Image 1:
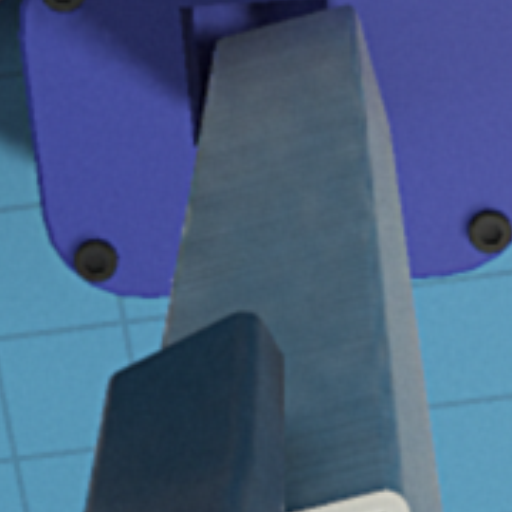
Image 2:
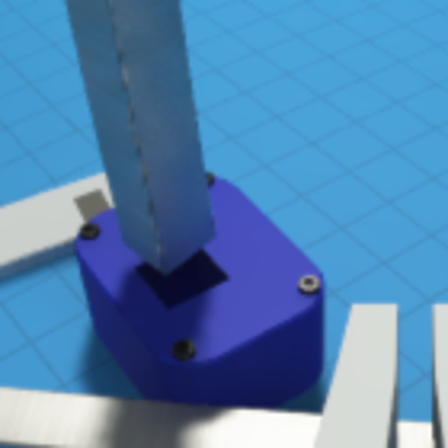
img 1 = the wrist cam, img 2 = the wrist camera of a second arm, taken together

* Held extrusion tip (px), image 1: (303, 89)
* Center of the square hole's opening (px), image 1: (259, 72)
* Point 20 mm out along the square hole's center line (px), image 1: (256, 133)
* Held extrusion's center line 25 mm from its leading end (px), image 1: (302, 157)
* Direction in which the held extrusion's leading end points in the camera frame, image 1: [0.01, -0.28, 0.96]
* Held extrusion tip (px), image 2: (169, 238)
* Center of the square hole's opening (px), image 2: (181, 273)
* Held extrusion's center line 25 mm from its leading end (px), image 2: (150, 149)
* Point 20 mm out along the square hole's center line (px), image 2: (172, 202)
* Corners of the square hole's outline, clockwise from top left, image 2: (133, 267), (194, 238), (230, 278), (168, 310)
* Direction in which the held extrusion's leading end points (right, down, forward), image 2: [-0.03, 0.64, 0.77]
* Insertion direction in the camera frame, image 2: [-0.07, 0.67, 0.74]
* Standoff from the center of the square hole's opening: 0.64 cm
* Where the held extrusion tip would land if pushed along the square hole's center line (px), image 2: (172, 260)
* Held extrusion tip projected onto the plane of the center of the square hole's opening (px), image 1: (303, 71)
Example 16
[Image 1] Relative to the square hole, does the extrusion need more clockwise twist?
Yes.
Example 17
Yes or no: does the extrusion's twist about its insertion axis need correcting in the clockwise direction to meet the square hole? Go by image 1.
Yes
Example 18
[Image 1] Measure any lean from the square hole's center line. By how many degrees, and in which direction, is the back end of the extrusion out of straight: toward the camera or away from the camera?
4°, toward the camera
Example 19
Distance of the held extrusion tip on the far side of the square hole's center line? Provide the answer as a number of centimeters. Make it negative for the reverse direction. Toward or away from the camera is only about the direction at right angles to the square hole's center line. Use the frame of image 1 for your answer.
-0.02
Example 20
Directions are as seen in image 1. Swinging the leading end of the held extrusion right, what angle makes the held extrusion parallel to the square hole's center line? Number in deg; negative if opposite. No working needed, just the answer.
-1
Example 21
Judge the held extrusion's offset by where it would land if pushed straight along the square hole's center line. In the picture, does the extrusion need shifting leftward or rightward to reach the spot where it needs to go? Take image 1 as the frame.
It needs shifting leftward.
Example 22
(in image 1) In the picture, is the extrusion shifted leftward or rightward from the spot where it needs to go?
It's shifted rightward.
